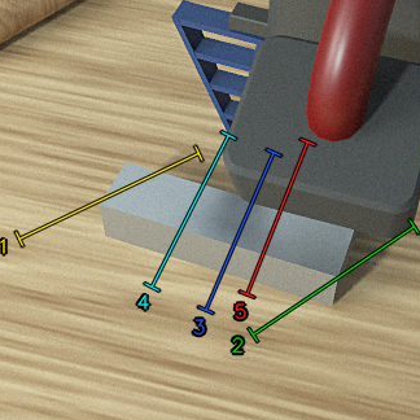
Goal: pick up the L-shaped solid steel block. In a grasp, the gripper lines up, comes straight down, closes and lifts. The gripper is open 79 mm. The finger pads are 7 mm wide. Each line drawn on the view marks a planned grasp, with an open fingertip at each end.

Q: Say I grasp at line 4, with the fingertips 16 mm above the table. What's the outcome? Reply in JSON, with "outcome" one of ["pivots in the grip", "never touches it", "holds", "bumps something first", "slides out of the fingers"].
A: {"outcome": "holds"}
